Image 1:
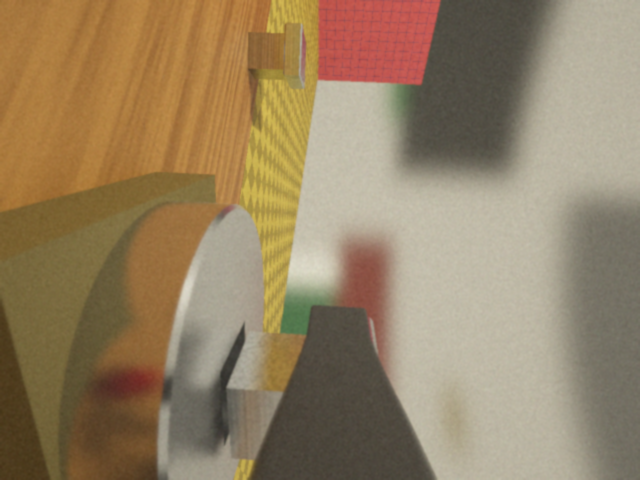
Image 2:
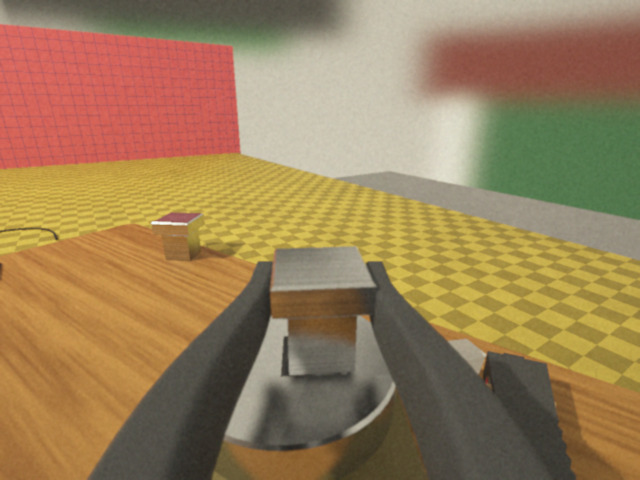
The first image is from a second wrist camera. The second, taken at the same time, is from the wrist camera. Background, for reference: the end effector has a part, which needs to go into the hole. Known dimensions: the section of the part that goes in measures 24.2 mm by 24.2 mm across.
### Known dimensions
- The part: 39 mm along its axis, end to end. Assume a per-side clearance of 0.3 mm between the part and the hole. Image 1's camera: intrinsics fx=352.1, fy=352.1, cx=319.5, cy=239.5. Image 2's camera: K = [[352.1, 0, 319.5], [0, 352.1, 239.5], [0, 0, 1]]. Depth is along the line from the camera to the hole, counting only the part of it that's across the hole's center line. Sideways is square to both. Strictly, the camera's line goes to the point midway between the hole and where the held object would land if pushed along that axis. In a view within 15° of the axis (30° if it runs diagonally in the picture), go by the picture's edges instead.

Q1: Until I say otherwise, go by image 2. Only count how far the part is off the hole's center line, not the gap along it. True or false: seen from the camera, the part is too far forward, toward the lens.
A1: True
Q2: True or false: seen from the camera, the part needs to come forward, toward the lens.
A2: False
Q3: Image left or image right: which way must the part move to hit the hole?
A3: Image left
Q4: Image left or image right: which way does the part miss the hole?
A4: Image right
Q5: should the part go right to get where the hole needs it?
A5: no
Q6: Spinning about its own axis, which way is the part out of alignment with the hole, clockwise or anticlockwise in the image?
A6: It's out anticlockwise.
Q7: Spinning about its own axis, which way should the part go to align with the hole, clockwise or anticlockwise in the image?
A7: It should go clockwise.
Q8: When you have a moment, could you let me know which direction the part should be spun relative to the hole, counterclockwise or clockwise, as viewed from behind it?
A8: Clockwise
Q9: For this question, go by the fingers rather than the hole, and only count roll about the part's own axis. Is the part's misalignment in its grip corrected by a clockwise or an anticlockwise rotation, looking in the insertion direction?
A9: Clockwise
